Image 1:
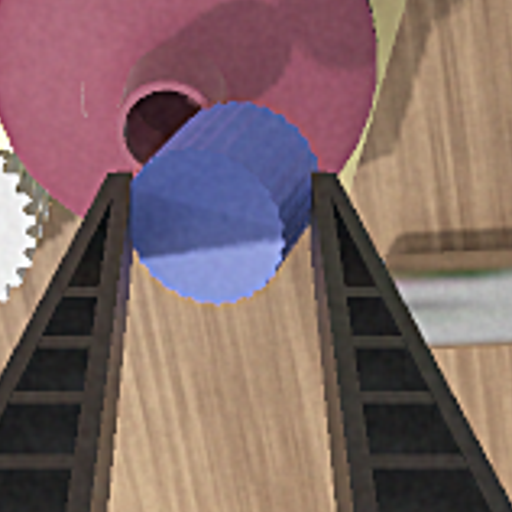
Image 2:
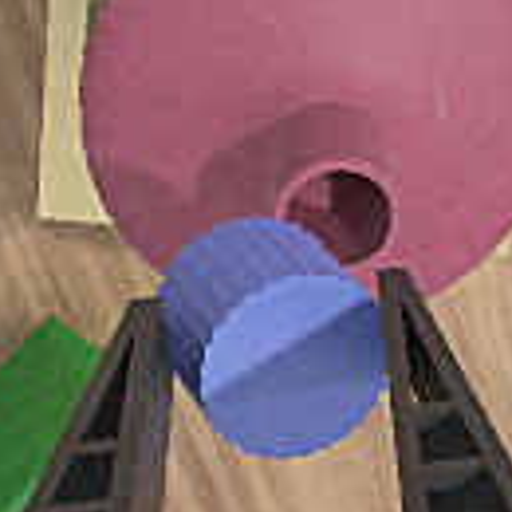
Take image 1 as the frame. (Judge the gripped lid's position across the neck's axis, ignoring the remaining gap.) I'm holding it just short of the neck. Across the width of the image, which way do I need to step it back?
To the left.

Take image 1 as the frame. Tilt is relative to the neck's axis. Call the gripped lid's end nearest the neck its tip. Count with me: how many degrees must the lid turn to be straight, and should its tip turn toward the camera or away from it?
4.3 degrees, away from the camera.

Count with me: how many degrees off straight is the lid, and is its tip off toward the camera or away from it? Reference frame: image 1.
4.3 degrees, toward the camera.

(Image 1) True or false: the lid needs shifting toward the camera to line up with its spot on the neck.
False

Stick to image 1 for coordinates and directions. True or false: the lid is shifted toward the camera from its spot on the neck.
True

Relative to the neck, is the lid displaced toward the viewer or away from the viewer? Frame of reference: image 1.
Toward the viewer

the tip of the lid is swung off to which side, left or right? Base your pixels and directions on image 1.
right

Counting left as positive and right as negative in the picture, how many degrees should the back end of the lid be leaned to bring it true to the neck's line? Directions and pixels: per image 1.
-16.9°
